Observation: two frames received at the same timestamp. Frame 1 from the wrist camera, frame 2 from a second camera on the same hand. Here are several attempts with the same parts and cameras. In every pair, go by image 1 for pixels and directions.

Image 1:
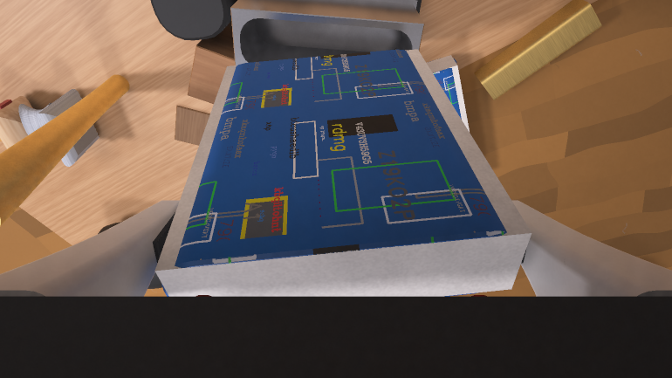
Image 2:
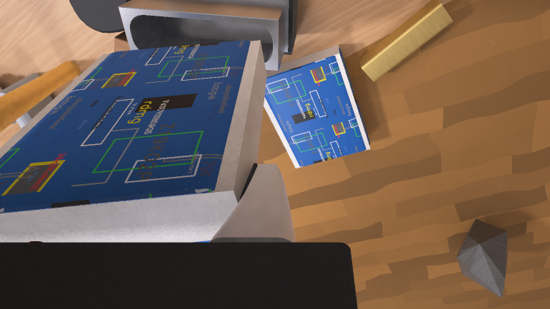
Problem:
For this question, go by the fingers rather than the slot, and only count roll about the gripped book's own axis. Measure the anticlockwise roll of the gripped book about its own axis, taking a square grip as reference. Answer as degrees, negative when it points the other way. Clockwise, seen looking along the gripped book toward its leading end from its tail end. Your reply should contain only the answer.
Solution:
3.5
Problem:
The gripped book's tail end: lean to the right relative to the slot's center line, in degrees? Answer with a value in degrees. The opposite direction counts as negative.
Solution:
5.6
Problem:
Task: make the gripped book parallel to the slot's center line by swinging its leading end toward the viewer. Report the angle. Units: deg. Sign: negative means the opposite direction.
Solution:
-2.1
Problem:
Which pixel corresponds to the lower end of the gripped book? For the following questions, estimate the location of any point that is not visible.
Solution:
(323, 80)
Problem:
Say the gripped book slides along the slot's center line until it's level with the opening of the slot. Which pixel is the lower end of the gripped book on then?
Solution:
(326, 57)

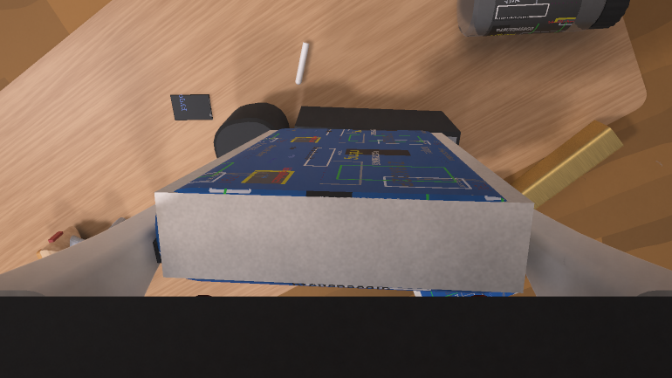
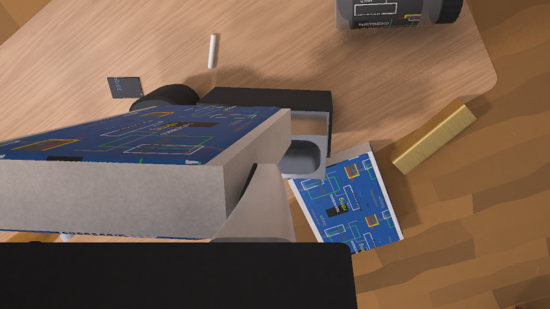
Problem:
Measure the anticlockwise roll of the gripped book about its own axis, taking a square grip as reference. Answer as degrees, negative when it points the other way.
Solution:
-0.4
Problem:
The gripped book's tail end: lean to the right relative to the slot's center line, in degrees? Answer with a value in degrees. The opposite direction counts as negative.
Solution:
-2.2
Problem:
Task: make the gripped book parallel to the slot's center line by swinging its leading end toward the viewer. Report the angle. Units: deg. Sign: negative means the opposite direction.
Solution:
11.2
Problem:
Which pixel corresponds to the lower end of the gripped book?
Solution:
(353, 152)
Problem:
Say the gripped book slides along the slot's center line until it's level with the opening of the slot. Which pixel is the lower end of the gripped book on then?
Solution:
(352, 145)

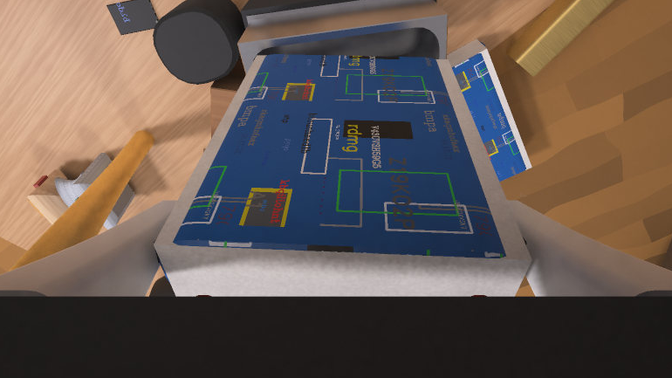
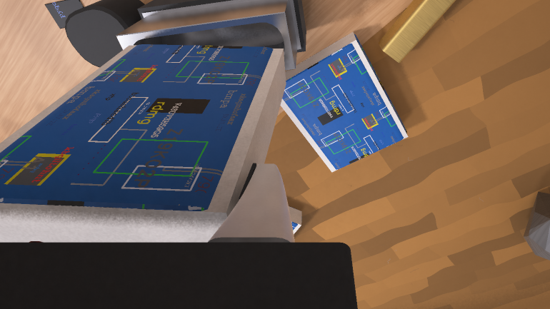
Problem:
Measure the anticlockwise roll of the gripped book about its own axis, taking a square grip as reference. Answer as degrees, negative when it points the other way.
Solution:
-0.1
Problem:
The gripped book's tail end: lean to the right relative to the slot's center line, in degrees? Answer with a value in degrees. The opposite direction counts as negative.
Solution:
-4.7
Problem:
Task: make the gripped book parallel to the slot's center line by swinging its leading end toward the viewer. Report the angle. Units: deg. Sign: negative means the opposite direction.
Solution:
-2.9
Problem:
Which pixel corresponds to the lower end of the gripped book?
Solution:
(349, 79)
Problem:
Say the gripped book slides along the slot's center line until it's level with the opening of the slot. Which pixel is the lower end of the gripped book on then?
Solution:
(348, 72)
